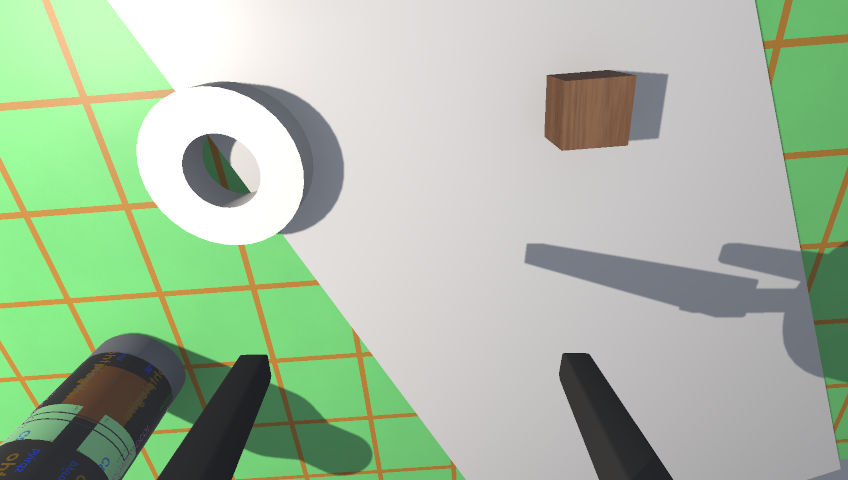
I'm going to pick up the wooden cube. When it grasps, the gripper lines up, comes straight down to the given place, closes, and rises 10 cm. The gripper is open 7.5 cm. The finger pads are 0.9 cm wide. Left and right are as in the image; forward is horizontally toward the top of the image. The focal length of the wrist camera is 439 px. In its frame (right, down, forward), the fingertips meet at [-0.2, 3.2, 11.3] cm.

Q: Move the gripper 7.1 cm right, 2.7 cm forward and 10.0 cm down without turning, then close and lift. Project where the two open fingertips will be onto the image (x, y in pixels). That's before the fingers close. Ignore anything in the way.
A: [492, 158] and [661, 159]

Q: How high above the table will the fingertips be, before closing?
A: 1.0 cm

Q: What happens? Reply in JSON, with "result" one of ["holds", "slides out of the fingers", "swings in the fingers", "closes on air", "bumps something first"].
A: {"result": "closes on air"}
